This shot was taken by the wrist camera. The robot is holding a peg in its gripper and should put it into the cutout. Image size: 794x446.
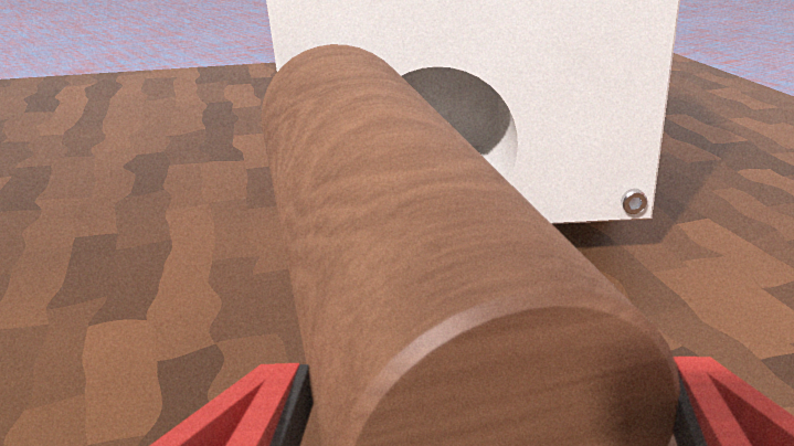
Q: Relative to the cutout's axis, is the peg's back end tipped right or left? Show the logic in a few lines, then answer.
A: Tip at (340, 121)
50 mm back along its center line: (390, 213)
If it were straight, that would be at (319, 225)
The difference has a component of 70.8 px right
At about 7.19 px/mm, that's 70.8 / 7.19 = 9.8 mm
Its back end leans asin(9.8 / 50) = 11° that way, so its tip points left
=> right
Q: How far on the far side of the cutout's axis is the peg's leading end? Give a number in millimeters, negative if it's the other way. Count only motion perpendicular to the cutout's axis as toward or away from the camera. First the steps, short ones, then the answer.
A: Tip at (340, 121), cutout at (439, 147)
Gap along the axis ≈ 3.0 mm
Pushed straight in, it lands at (341, 116)
Its miss has a component of 28.6 px to the near side
Scale that way ≈ 4.62 px/mm
Offset = 28.6 / 4.62 = 6.2 mm
=> -6.2
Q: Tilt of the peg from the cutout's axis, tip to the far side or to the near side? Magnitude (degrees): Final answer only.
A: 2° to the far side
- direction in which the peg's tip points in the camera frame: [-0.35, -0.46, 0.82]
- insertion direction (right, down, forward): [-0.16, -0.50, 0.85]
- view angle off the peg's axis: 17°
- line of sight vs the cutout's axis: 19°
